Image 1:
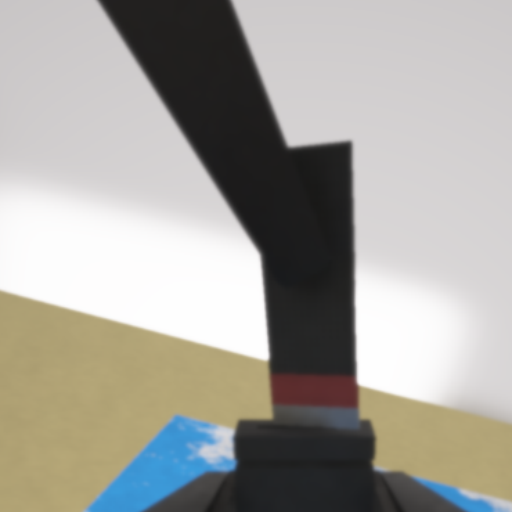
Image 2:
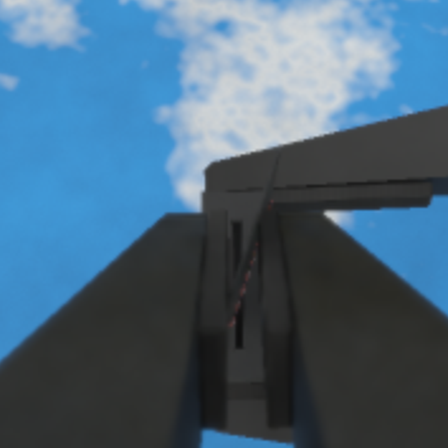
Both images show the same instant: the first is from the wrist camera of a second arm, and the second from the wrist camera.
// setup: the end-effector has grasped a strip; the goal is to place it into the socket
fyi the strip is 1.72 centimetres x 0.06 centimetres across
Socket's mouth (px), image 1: [304, 426]
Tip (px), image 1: [315, 426]
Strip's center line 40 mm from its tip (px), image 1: [302, 196]
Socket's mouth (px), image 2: [238, 283]
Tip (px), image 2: [249, 267]
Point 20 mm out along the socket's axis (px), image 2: [236, 262]
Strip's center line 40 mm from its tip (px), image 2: [252, 236]
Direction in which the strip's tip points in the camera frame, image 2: [-0.03, 0.19, 0.98]
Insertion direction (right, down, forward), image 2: [-0.03, 0.25, 0.97]
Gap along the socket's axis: 1 mm
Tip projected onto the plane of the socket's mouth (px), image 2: [249, 267]
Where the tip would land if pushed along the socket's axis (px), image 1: [315, 429]
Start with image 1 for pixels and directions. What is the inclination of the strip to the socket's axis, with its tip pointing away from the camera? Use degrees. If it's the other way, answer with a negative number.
0
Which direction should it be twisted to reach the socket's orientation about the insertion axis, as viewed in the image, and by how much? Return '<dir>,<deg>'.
counterclockwise,19
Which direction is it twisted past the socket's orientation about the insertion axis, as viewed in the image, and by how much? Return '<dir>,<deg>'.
clockwise,19
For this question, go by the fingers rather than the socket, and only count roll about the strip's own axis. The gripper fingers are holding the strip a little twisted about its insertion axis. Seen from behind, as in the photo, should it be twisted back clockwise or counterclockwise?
Counterclockwise
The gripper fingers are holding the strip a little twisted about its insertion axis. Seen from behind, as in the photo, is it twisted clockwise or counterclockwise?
Clockwise
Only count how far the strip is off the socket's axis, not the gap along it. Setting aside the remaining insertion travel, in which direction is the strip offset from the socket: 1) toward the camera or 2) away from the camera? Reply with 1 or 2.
1
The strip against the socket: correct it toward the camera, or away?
away
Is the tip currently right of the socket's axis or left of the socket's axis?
Right
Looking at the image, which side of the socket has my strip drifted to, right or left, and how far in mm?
Right, 2 mm
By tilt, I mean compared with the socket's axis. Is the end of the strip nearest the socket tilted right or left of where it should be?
right
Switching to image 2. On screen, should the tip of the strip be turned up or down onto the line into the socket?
down
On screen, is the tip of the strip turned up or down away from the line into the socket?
up
